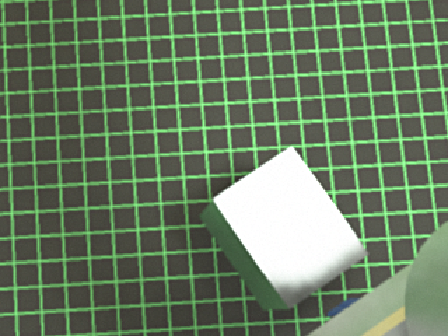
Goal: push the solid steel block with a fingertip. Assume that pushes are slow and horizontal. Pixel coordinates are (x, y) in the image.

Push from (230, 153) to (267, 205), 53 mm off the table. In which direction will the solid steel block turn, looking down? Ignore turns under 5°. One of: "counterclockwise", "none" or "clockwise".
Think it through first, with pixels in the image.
In the image, it goes mostly down.
The center of mass is at (276, 233). Projected to the push's height, it's at (283, 230).
The push's line passes through the center of mass.
Pushing down, through the center of mass, slides it with almost no turn.
Answer: none
